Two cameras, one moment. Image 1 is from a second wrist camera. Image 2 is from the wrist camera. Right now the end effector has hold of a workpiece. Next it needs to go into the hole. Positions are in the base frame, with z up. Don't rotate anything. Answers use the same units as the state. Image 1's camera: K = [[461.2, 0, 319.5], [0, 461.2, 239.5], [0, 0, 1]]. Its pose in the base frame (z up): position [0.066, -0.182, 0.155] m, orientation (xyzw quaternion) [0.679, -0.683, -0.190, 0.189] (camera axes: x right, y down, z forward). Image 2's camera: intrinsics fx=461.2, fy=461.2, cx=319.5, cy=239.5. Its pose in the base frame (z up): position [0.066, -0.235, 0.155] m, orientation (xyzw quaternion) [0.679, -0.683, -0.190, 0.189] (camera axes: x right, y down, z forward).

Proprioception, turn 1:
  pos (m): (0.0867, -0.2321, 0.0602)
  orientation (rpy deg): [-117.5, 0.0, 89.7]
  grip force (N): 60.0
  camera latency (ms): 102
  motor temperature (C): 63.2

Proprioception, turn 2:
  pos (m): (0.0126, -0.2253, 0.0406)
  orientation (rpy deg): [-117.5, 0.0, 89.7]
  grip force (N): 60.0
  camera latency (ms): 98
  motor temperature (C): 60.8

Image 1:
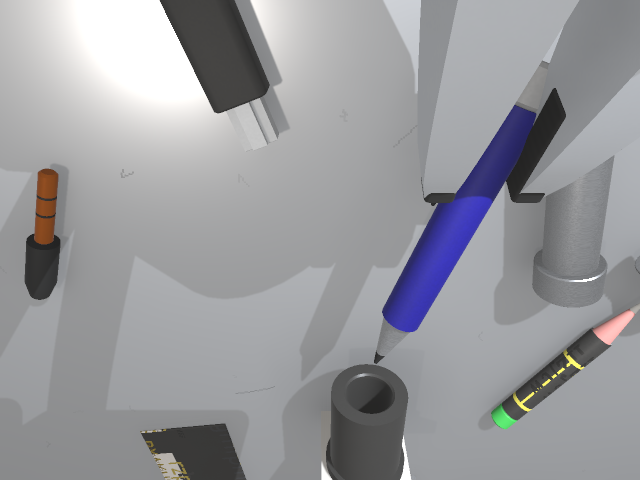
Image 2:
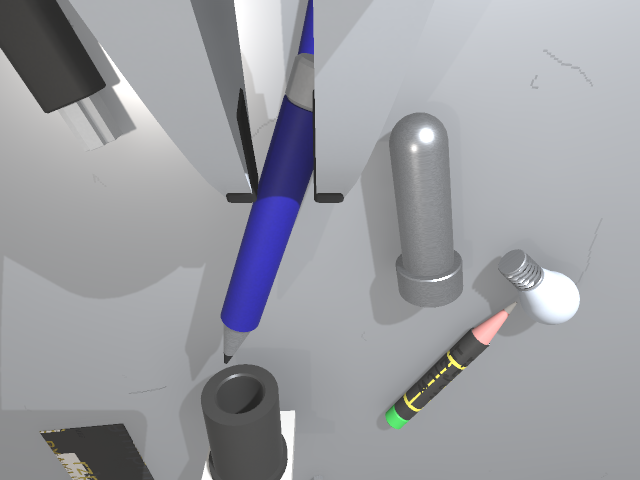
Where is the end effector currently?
(0.0126, -0.2253, 0.0406)
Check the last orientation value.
[-117.5, 0.0, 89.7]
